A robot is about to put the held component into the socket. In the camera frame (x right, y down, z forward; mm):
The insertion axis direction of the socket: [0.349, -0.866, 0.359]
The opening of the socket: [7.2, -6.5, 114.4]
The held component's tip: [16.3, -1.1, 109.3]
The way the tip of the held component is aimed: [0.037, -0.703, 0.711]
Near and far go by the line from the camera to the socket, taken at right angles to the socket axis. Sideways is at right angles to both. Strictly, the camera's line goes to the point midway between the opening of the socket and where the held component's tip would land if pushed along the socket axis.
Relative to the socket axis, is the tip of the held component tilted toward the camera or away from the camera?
away

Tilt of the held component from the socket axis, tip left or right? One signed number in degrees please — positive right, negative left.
-15

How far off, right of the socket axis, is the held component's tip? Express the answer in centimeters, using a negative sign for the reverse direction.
+1.08

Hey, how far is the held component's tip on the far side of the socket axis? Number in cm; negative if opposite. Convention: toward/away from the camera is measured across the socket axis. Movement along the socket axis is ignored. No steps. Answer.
-0.32
